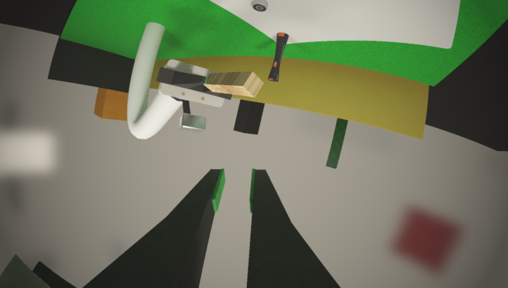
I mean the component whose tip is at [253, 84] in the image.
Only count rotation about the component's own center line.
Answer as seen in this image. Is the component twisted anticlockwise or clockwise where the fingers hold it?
clockwise
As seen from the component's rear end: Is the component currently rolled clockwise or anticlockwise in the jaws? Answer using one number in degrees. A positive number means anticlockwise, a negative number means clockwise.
20.5
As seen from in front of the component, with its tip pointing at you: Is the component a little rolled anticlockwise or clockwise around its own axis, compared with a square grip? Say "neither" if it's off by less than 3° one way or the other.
clockwise
